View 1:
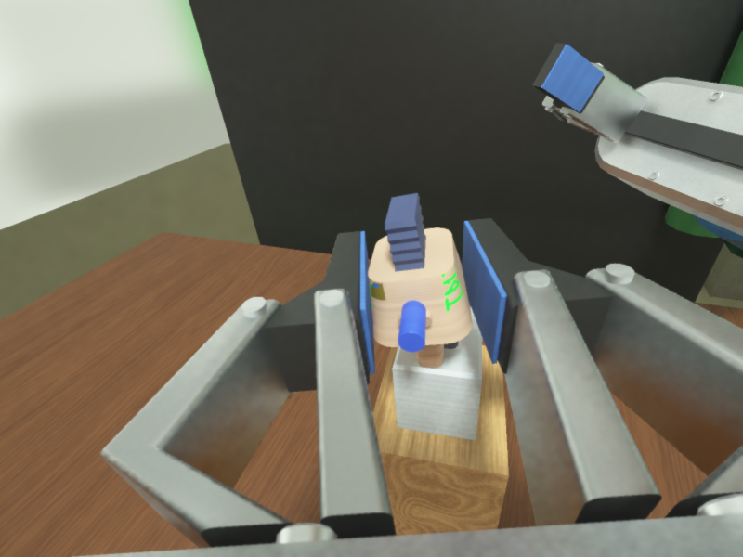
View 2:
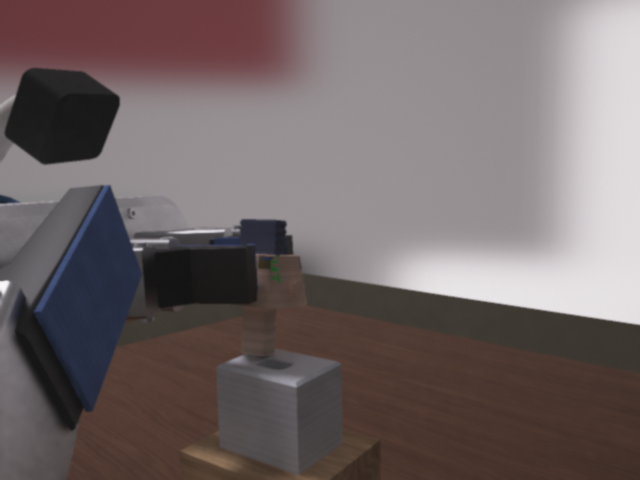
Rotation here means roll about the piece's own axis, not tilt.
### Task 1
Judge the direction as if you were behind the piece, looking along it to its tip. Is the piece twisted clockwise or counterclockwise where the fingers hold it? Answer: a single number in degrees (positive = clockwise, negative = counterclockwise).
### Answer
9
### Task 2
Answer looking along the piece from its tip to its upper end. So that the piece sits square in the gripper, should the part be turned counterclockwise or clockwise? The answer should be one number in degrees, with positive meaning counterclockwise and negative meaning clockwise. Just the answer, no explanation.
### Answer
-9
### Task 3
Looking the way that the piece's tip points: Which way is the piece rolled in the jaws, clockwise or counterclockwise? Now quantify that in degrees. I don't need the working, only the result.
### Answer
clockwise, 9°
